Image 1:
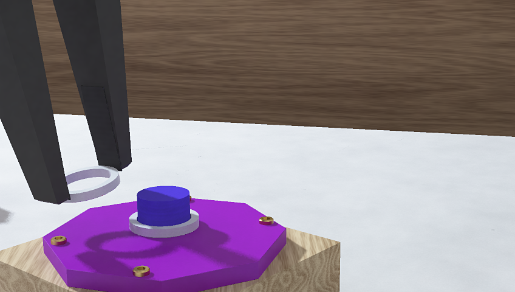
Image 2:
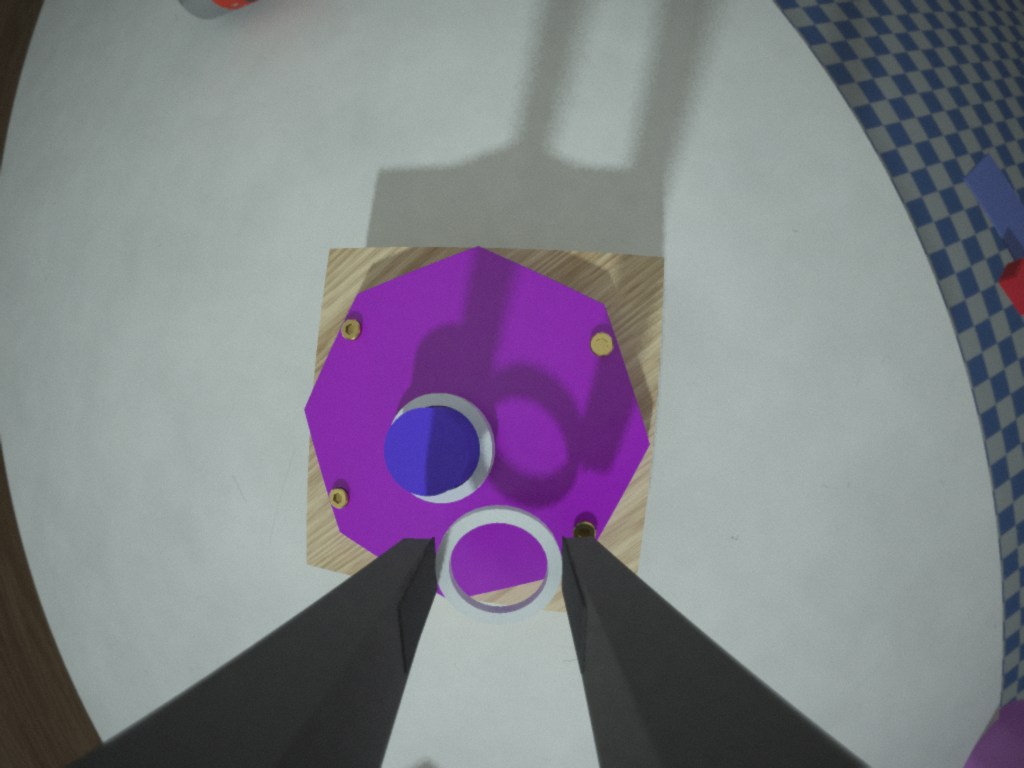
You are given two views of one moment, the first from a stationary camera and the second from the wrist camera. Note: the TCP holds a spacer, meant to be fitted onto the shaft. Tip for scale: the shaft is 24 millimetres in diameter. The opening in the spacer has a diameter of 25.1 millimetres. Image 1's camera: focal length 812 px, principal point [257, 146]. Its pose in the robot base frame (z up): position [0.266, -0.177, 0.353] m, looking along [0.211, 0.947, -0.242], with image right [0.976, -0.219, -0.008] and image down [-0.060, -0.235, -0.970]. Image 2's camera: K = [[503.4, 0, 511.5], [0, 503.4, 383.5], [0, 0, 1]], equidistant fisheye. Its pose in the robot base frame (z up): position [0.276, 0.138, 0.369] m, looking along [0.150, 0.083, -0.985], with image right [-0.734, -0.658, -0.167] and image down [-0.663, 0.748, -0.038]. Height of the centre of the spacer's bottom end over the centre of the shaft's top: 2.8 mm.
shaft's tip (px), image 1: [163, 193]
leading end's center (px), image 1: [85, 188]
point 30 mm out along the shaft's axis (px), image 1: [160, 129]
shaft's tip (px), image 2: [424, 452]
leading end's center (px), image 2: [499, 563]
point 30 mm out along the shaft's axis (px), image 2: [377, 465]
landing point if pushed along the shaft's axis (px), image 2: [501, 560]
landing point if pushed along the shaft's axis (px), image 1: [85, 194]
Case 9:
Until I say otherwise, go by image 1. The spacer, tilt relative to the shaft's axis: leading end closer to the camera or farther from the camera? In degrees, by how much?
farther, 4°
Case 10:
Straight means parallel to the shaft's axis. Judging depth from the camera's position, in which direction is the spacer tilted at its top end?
Toward the camera's position
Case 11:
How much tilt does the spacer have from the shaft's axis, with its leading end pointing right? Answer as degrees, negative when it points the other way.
+9
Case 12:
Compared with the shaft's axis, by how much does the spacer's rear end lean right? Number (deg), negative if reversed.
-9
